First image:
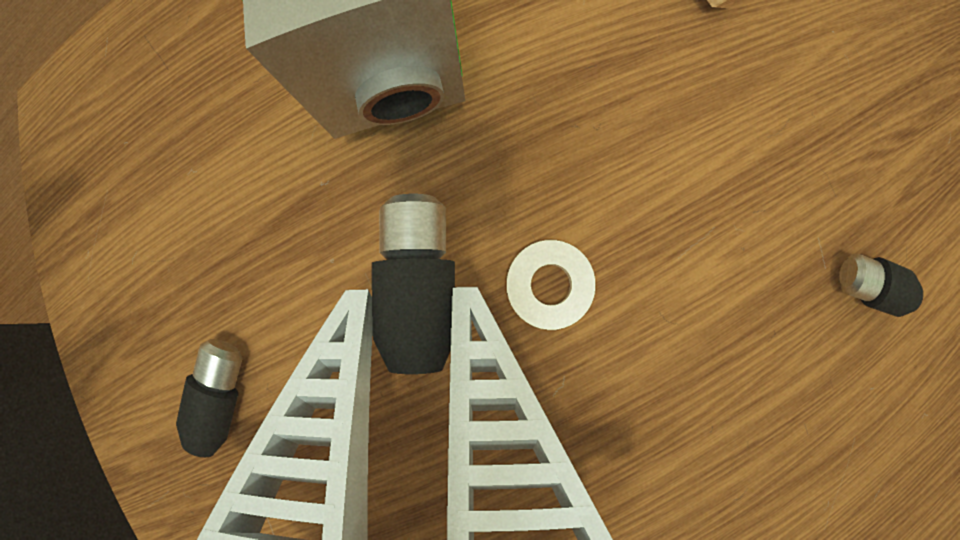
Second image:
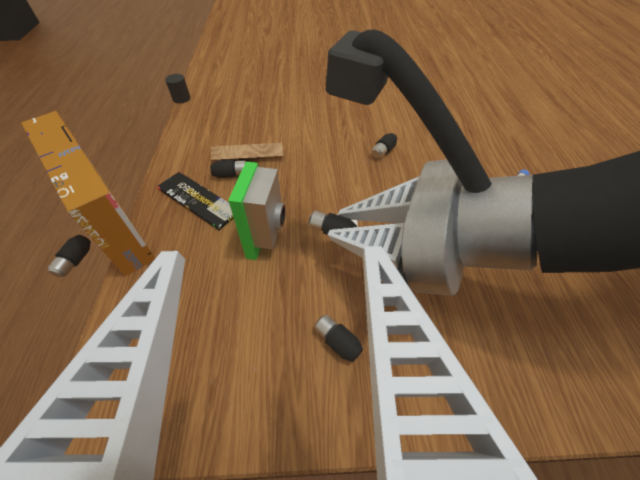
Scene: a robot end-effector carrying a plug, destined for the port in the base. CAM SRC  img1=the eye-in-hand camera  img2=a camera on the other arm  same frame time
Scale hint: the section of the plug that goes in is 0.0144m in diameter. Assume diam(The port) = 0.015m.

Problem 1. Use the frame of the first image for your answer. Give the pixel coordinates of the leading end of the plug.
[412, 198]
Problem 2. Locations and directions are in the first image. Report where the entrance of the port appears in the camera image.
[401, 105]
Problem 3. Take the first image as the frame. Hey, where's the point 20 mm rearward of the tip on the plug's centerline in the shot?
[413, 290]
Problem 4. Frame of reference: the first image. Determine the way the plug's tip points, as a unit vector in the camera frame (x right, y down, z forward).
[-0.02, -1.00, 0.06]
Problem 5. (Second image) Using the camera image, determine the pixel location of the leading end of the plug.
[311, 218]
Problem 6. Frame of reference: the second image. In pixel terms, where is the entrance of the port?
[282, 215]
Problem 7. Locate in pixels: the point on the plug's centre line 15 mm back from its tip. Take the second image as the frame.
[328, 223]
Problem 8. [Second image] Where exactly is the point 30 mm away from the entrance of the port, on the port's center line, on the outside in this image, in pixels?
[318, 220]
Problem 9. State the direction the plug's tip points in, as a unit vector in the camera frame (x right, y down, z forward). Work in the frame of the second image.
[-0.92, -0.30, 0.23]
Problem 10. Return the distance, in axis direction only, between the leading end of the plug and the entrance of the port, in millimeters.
24.2
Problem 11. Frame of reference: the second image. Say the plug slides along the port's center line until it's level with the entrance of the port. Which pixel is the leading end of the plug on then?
[281, 214]
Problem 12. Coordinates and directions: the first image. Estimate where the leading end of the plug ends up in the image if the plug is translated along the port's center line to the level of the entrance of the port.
[389, 101]
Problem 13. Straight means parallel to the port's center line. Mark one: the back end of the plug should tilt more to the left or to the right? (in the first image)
right
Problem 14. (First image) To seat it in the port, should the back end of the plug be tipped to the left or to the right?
right
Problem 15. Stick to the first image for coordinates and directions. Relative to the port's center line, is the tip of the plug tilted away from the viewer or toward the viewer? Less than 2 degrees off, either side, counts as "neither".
neither
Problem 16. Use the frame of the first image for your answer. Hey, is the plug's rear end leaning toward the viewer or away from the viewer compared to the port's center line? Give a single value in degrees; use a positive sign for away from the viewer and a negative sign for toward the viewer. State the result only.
1
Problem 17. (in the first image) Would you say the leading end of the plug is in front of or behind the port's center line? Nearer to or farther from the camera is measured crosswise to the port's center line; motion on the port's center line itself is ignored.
In front
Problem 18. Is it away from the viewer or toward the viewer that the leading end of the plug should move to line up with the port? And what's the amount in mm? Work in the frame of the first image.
3.7 mm away
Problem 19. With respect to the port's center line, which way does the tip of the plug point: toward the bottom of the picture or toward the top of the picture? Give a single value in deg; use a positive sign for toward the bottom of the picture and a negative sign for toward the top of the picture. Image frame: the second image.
-10
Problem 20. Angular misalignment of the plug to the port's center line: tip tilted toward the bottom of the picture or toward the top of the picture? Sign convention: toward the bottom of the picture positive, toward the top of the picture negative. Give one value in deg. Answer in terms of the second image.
-10
